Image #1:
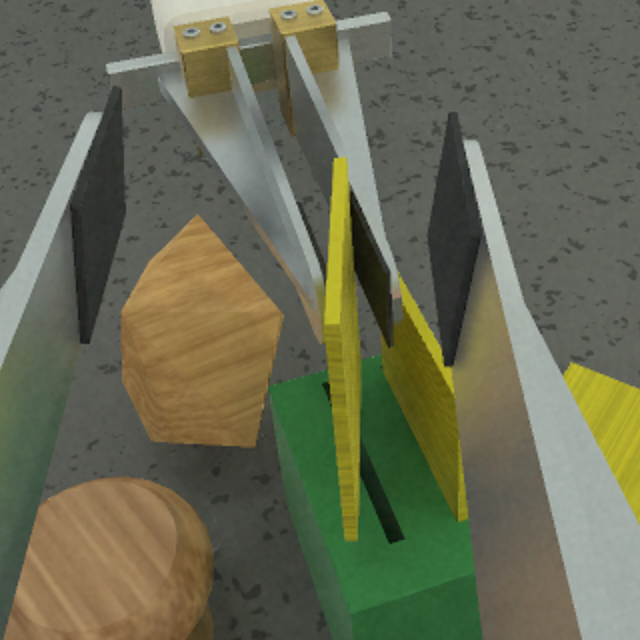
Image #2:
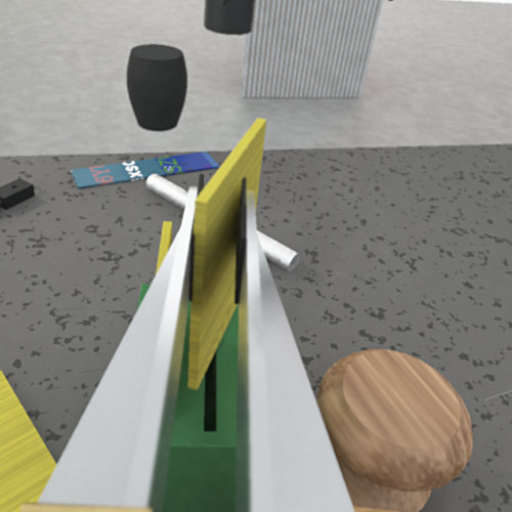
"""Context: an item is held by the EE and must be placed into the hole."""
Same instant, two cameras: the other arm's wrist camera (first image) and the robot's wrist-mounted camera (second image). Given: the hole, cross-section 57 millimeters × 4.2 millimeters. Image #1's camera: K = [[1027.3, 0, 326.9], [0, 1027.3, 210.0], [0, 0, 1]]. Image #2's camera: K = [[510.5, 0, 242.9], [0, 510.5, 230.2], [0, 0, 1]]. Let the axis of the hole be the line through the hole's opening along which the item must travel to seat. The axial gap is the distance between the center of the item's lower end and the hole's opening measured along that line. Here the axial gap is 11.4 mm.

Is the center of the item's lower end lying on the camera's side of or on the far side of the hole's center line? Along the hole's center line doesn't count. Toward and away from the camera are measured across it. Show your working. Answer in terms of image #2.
Image #2: leading end at [220, 330], hole at [210, 362]
Image #1: leading end at [353, 447], hole at [360, 455]
Let g be the gap along the axis, d the offset away from image #2's camera, and s the offset to the right in image #2
s ≈ 2.7 mm
In image #2 it looks 11.7 mm out along the axis: 0.64 g + 0.77 d - 0.01 s = 11.7
In image #1 it looks 2.2 mm out along the axis: 0.62 g - 0.77 d - 0.15 s = 2.2
Solving: g = 11.4 mm, d = 5.8 mm
Answer: far side

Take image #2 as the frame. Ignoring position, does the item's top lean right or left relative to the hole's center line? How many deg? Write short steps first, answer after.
Leading end at [220, 330]
50 mm back along its center line: [230, 218]
If it were straight, that would be at [231, 218]
The difference has a component of 0.8 px left
At about 3.21 px/mm, that's 0.8 / 3.21 = 0.2 mm
Its top leans asin(0.2 / 50) = 0° that way
Answer: 0 deg

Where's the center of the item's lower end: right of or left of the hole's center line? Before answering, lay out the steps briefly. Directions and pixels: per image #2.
Leading end at [220, 330], hole at [210, 362]
Gap along the axis ≈ 11.4 mm
Pushed straight in, it lands at [218, 351]
Its miss has a component of 7.1 px right
Scale that way ≈ 2.65 px/mm
Offset = 7.1 / 2.65 = 2.7 mm
Answer: right

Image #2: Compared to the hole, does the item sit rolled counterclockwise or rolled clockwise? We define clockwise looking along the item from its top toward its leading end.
clockwise

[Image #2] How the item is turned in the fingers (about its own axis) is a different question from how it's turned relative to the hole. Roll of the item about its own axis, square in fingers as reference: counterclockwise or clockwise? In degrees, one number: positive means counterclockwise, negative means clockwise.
-17

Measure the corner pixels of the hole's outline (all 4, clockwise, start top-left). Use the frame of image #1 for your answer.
[321, 383], [335, 379], [405, 539], [389, 544]

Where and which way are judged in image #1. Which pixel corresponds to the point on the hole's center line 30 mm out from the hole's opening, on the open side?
[354, 380]

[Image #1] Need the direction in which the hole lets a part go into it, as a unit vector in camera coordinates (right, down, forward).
[0.07, 0.78, 0.62]

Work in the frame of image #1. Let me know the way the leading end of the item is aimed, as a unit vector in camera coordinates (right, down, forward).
[0.07, 0.78, 0.62]

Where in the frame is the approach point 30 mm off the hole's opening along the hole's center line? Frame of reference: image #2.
[215, 303]

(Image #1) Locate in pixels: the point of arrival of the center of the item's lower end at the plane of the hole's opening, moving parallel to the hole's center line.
[356, 474]
